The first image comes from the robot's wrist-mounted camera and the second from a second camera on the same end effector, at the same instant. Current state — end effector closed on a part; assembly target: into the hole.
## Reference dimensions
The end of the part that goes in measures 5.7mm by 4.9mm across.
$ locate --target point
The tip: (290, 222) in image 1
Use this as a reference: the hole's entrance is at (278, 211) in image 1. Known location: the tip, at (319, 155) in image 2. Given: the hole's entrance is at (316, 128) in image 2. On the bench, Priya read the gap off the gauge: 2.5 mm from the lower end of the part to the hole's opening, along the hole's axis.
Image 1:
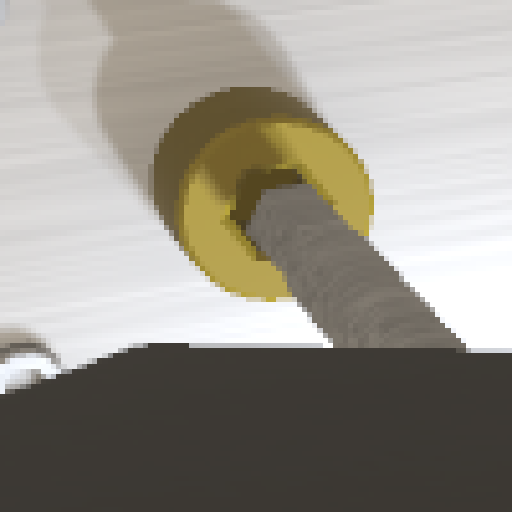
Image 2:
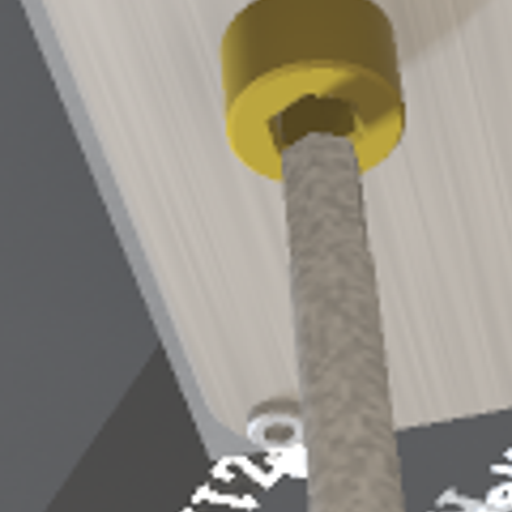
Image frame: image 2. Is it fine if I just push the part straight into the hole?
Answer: Yes. It's lined up and straight, so push it straight in.
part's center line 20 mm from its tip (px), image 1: (376, 320)
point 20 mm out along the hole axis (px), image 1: (364, 307)
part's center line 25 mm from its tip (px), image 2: (350, 451)
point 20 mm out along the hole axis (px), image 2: (340, 356)
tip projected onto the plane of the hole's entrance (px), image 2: (317, 129)
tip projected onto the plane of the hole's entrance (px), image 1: (280, 210)
